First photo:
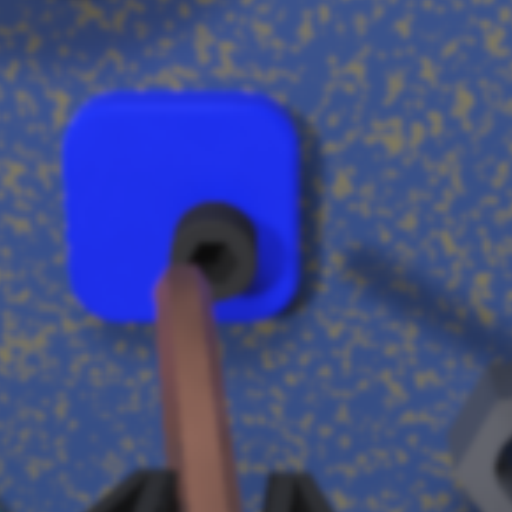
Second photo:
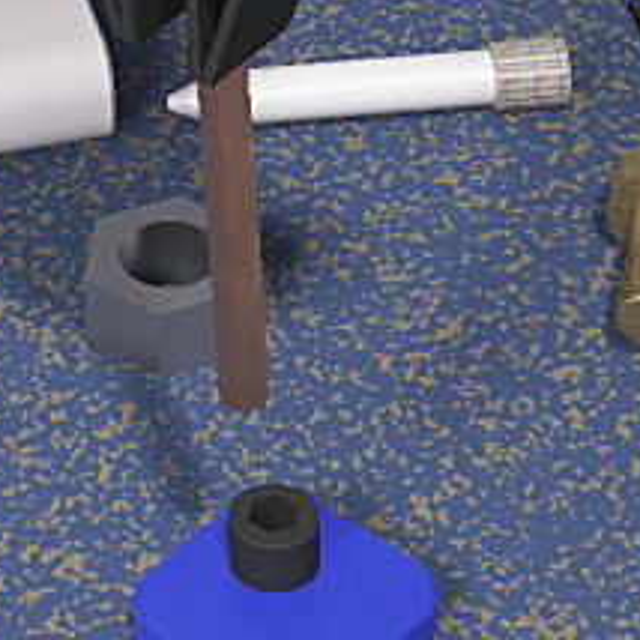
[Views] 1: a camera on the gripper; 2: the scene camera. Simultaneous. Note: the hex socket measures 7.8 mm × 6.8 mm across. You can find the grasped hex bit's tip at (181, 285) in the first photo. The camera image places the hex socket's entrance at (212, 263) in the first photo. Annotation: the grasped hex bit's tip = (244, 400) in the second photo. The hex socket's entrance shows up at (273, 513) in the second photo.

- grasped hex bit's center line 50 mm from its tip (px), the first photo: (205, 504)
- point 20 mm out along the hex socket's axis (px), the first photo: (206, 317)
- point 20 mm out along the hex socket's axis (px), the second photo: (273, 412)
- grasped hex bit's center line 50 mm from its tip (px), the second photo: (223, 91)
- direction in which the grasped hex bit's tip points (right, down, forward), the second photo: [0.13, 0.87, 0.48]
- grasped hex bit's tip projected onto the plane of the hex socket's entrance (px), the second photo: (246, 556)
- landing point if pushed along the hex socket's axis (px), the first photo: (194, 205)
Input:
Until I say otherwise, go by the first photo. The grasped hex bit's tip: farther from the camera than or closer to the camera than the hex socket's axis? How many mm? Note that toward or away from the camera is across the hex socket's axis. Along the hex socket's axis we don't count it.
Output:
closer, 8.7 mm
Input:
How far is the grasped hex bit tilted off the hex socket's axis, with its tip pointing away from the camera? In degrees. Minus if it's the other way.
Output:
-2
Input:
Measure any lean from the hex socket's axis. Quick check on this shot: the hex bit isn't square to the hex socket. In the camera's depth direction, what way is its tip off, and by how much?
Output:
Toward the camera, 2°
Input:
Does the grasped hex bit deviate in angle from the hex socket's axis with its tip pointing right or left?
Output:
left
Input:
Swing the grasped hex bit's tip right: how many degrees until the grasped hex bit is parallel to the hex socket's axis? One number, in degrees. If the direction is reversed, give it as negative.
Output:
6
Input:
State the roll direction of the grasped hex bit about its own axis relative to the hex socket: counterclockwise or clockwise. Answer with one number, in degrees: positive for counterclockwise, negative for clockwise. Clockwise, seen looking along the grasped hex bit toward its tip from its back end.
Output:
0
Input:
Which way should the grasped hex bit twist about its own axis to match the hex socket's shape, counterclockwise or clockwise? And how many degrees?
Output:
0°
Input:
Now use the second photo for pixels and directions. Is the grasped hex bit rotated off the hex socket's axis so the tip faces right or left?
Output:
right
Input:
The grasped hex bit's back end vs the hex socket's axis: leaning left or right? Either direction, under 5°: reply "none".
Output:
none
